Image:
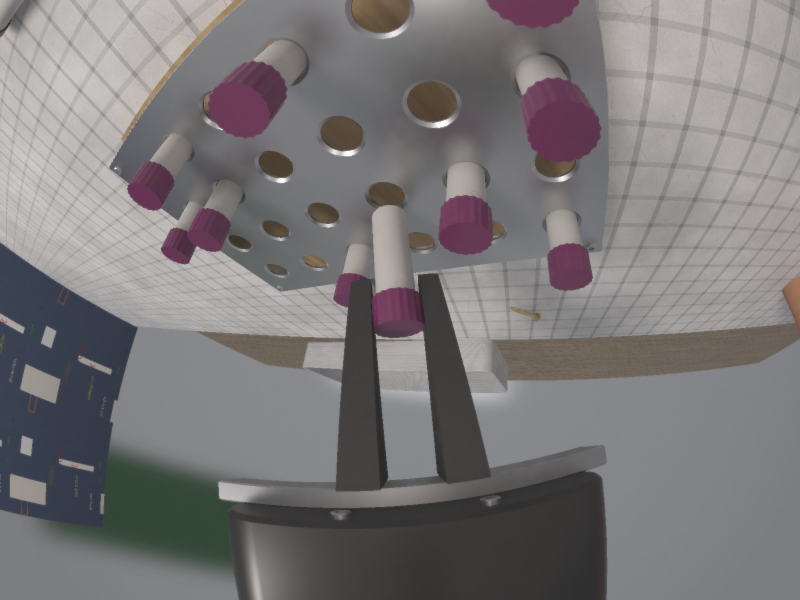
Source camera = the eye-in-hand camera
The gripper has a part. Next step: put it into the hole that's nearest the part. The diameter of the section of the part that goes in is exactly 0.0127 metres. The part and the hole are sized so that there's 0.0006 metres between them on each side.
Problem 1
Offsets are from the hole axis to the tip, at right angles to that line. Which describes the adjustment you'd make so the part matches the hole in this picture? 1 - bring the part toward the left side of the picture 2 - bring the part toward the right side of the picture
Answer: 1
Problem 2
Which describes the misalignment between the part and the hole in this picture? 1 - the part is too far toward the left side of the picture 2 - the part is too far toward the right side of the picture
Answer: 2
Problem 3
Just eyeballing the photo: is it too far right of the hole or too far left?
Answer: It's too far right.
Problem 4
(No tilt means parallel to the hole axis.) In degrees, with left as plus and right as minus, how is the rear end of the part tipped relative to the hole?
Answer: -12°
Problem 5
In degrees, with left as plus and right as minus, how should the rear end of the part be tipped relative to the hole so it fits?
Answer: +12°
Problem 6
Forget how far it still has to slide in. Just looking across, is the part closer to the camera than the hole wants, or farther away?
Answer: farther away
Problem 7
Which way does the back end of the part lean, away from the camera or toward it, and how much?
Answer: Toward the camera, 3 degrees.
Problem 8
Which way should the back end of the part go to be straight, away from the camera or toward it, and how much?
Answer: Away from the camera, 3 degrees.
